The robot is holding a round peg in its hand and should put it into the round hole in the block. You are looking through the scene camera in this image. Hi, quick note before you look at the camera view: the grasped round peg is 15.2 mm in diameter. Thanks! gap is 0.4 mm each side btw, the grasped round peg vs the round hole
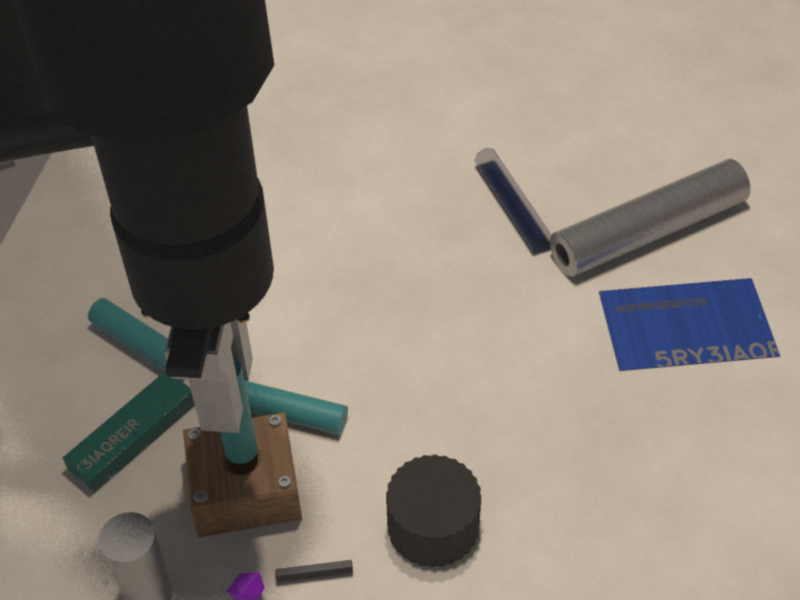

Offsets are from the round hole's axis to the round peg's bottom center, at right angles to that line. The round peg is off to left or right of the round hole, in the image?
Right

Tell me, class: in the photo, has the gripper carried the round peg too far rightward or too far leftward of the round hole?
It has carried it too far rightward.

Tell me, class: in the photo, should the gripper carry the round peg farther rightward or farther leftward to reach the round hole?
It should carry it farther leftward.
